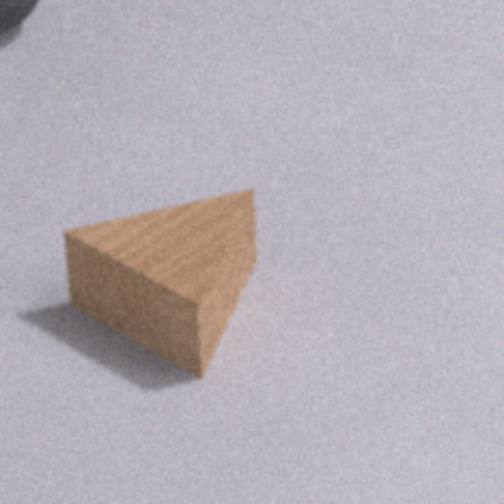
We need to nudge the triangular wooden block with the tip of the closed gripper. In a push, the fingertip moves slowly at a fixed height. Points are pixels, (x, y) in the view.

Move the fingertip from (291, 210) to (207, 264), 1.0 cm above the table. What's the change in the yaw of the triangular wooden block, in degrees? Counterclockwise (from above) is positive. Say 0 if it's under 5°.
0
